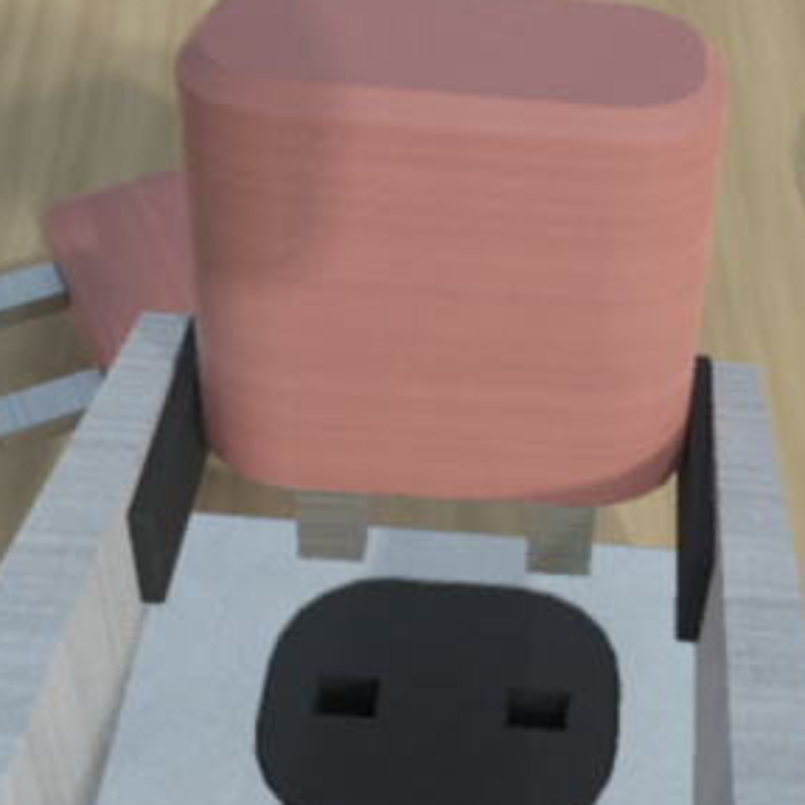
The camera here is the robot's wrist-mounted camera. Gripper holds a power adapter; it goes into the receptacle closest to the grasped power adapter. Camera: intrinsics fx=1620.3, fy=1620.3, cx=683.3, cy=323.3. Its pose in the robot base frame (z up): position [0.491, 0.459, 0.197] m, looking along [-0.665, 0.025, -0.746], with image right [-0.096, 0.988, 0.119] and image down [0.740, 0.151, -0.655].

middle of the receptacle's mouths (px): (442, 702)
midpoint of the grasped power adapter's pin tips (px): (446, 557)
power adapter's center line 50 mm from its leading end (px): (458, 99)
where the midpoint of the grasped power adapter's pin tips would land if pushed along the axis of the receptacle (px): (443, 720)
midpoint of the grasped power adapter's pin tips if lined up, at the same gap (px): (444, 539)
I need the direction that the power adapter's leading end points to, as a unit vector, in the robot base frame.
[0.25, 0.04, -0.97]
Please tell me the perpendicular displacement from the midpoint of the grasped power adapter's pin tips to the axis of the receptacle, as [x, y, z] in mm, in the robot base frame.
[-2.1, -0.6, 0.0]
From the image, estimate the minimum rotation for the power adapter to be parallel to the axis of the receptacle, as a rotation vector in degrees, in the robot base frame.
[-2, 15, 0]
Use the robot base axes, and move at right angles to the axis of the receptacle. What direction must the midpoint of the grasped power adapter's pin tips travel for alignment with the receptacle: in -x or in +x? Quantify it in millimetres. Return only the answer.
-x, 2.1 mm
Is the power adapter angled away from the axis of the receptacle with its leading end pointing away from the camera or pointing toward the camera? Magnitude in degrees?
toward, 15°
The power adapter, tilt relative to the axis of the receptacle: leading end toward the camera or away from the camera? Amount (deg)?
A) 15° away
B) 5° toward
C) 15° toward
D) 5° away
C
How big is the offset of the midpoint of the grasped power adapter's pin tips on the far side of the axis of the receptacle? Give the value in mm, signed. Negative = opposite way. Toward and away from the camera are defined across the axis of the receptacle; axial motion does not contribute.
-2.2
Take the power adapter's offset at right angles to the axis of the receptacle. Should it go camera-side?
No.
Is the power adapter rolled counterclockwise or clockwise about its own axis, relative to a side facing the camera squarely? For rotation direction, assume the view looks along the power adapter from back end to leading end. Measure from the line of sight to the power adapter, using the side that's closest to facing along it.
clockwise
